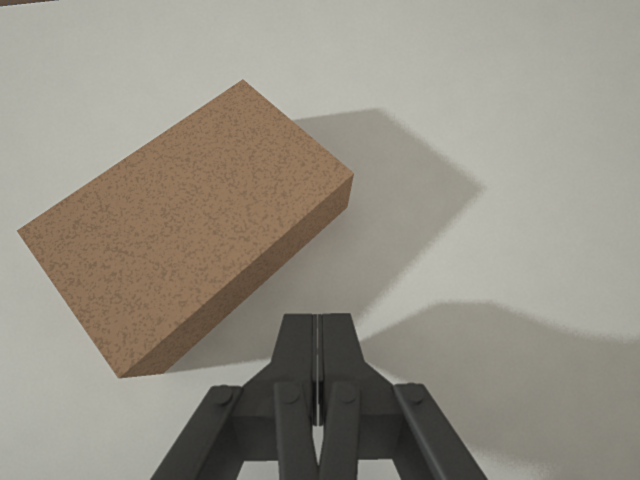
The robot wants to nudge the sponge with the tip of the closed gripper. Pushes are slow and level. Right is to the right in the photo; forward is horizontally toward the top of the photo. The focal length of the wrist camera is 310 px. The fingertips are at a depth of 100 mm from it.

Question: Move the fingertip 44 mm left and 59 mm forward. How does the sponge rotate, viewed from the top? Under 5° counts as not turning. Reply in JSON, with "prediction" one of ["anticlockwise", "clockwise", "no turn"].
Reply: {"prediction": "anticlockwise"}

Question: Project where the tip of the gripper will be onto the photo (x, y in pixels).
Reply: (204, 178)

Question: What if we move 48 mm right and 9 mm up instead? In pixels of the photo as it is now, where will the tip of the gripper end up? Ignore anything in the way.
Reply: (480, 335)
